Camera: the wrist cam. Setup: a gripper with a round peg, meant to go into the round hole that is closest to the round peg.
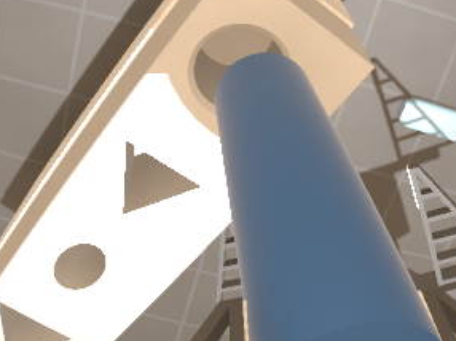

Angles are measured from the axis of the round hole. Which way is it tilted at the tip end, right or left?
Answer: left
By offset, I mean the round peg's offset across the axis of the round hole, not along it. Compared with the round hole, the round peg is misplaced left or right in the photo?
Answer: Right
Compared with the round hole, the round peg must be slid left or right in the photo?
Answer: Left
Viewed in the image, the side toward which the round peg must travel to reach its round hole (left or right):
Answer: Left
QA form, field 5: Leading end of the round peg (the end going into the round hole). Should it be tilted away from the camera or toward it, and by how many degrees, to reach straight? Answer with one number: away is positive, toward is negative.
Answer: -1.9°
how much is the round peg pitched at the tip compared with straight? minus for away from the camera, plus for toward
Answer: -1.9°
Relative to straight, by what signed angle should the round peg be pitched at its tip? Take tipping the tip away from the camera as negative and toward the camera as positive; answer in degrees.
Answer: +1.9°
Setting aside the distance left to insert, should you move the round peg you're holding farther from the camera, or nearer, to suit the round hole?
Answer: Nearer
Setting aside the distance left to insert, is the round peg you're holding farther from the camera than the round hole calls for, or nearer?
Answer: Farther
